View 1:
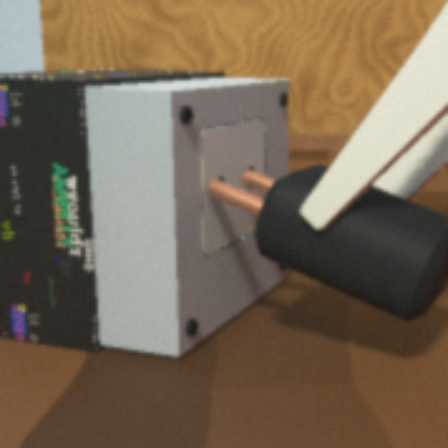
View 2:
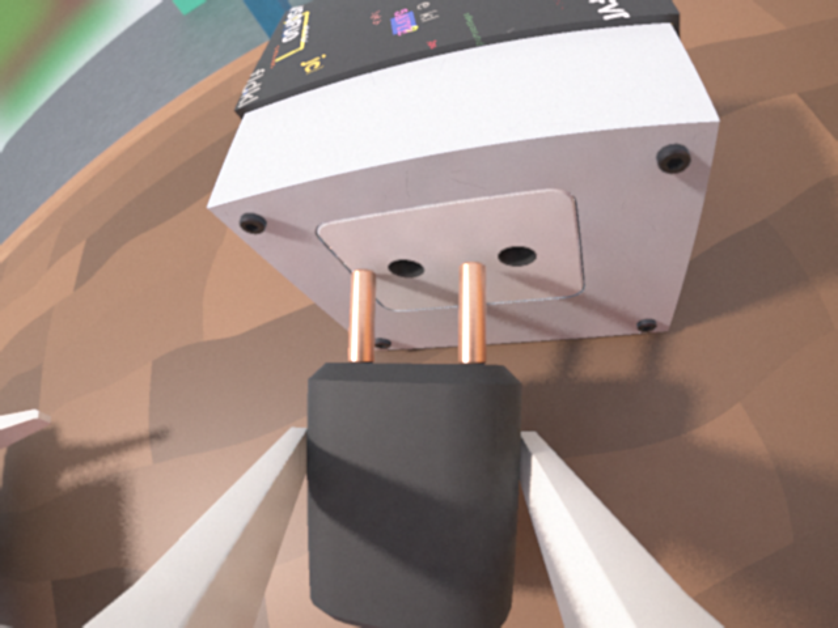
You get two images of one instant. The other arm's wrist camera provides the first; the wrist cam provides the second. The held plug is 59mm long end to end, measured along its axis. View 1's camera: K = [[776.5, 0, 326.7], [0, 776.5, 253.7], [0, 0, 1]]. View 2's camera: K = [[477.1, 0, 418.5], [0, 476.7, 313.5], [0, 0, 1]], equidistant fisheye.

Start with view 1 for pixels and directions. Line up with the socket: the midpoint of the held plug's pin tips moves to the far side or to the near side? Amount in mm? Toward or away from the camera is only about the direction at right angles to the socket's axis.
7 mm to the far side
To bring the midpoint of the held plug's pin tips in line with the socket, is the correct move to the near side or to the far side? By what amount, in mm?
7 mm to the far side
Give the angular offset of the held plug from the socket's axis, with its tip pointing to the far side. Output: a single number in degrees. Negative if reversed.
-0.5
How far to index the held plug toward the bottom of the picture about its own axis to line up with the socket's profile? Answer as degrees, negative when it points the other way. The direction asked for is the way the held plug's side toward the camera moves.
0.8
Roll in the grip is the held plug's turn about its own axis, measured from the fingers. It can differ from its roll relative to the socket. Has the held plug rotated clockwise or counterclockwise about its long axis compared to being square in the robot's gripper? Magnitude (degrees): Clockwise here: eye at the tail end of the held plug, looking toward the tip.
20.4 deg counterclockwise
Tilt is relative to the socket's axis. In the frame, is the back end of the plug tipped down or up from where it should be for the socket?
down
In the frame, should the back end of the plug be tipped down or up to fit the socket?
up
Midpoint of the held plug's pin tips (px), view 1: (228, 180)
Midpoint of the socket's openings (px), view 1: (236, 183)
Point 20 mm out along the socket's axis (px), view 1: (308, 188)
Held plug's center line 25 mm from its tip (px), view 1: (315, 218)
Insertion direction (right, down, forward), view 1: [-0.95, -0.10, 0.30]
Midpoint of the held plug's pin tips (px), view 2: (416, 267)
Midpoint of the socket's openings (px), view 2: (460, 262)
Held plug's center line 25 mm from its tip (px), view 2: (413, 421)
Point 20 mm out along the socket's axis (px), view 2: (454, 380)
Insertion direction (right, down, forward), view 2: [0.08, -0.91, 0.42]
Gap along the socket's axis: 1 mm
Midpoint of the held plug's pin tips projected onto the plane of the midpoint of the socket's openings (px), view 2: (416, 261)
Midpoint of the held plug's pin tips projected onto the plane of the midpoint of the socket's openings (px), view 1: (224, 180)
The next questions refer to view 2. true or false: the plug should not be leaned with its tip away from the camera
false
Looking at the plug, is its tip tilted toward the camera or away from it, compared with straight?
toward
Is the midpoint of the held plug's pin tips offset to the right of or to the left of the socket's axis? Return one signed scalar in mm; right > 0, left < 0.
-7
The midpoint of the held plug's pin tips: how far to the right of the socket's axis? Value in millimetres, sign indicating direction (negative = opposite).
-7
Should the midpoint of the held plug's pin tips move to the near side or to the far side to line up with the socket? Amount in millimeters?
1 mm to the near side
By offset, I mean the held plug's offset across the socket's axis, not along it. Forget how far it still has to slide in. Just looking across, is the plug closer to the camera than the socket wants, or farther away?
farther away
